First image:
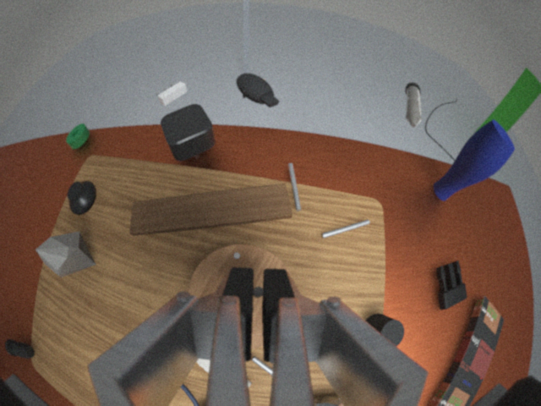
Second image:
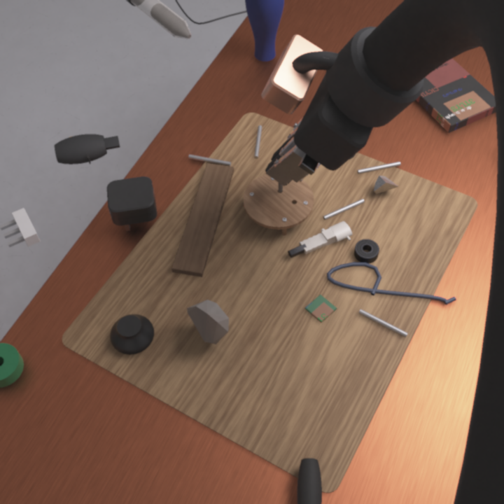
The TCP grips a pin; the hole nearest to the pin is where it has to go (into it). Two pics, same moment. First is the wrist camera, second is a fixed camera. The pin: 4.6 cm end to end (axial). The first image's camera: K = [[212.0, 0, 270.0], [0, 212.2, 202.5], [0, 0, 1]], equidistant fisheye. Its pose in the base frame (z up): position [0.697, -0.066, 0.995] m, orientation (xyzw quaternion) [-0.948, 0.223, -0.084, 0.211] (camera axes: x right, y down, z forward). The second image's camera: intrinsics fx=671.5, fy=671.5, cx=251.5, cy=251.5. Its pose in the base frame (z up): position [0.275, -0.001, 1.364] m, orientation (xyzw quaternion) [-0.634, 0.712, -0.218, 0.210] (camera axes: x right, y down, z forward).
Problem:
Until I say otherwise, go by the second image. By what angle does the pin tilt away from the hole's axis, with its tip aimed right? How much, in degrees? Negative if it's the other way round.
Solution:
0
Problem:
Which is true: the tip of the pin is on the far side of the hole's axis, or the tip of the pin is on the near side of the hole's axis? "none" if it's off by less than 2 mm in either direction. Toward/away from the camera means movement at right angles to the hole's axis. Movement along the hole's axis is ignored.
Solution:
none
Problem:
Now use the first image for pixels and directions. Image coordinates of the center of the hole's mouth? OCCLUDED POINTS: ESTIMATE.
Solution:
x=257, y=293
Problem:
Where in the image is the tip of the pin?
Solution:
x=257, y=294
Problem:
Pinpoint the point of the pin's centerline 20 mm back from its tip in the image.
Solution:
x=257, y=293
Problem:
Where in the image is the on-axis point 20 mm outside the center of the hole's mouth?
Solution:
x=257, y=292
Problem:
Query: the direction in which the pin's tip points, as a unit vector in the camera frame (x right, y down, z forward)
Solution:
[-0.07, 0.44, 0.90]
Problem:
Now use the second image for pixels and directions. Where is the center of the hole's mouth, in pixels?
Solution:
x=280, y=191
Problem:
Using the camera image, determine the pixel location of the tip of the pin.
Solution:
x=280, y=190
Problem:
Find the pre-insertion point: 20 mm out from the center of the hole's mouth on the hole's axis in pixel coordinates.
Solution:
x=280, y=177
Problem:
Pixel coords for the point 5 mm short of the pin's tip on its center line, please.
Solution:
x=280, y=187
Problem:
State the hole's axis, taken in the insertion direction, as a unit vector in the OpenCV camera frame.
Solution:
[0.02, 0.58, 0.82]
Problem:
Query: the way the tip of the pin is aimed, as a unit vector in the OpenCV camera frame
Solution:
[0.02, 0.58, 0.82]
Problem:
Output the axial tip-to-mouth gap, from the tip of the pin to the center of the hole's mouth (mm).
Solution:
1
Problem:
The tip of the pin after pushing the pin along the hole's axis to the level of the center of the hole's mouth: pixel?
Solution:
x=280, y=191
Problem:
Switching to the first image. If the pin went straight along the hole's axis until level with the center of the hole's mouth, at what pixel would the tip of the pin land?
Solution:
x=257, y=294
